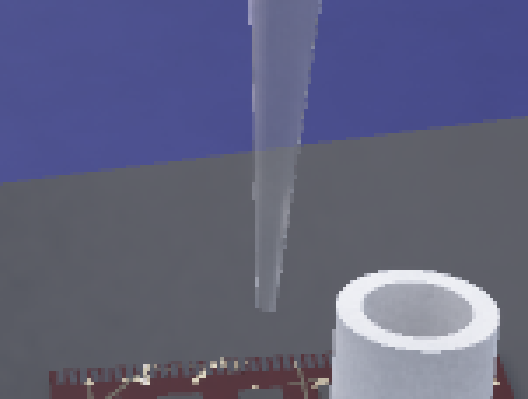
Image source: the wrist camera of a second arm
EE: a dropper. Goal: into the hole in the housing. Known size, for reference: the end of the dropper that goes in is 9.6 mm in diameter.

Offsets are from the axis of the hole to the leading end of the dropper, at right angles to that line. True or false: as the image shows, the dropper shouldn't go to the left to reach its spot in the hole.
True
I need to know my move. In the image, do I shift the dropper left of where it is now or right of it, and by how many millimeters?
Right of it, 15.4 mm
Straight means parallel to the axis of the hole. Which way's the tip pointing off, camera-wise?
Toward the camera.
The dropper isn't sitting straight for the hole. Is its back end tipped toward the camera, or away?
Away
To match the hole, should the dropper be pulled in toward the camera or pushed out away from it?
Pushed out
